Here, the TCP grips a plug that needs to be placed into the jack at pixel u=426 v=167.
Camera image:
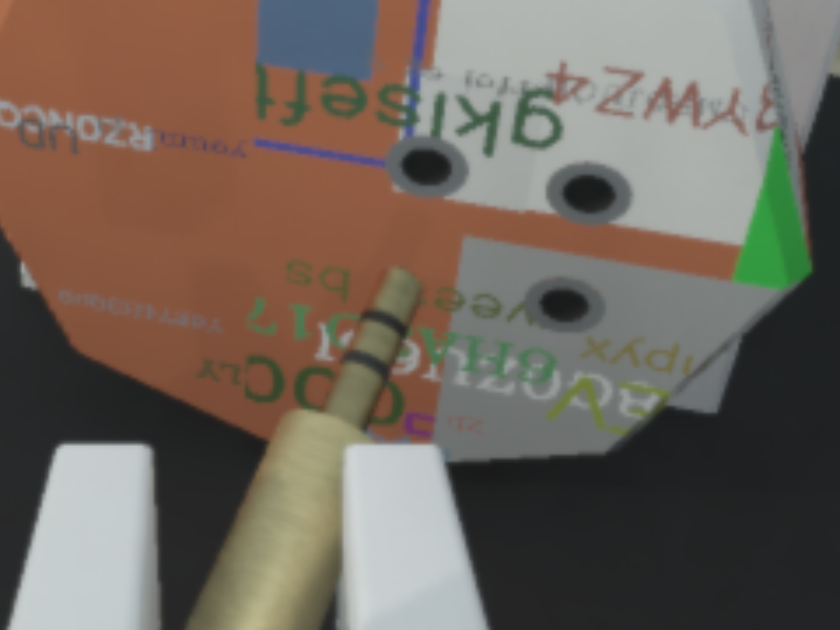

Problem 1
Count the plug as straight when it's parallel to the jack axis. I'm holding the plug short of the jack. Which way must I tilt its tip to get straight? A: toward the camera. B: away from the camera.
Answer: B
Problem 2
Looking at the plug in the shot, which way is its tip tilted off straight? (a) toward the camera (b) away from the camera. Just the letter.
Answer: a
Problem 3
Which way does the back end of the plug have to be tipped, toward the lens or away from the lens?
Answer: Toward the lens
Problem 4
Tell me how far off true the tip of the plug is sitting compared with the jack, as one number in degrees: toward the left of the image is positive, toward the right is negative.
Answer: -11°
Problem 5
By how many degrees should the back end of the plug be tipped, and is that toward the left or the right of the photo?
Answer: 11°, toward the right.
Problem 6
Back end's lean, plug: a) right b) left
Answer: b
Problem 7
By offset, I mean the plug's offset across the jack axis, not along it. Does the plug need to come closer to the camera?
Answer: No.
